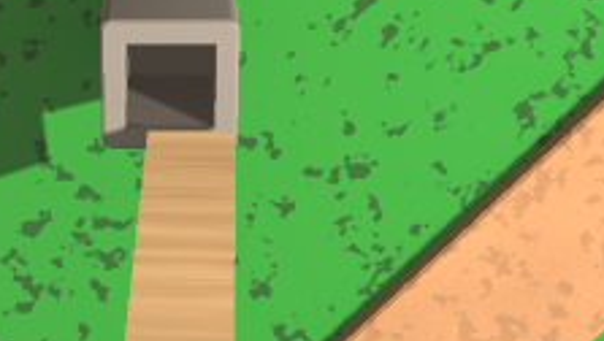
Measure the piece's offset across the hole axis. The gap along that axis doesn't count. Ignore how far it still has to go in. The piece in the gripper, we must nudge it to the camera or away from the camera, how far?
To the camera, 10.8 mm.
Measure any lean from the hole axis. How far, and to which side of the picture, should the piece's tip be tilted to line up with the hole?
2.5° to the left
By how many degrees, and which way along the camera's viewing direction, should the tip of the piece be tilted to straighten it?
4.1° away from the camera
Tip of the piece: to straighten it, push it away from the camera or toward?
Away
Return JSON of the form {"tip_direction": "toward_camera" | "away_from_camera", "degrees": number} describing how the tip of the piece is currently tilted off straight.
{"tip_direction": "toward_camera", "degrees": 4.1}
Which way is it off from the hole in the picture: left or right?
Right
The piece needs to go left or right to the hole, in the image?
Left
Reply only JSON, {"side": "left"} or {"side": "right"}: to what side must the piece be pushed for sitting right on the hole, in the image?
{"side": "left"}
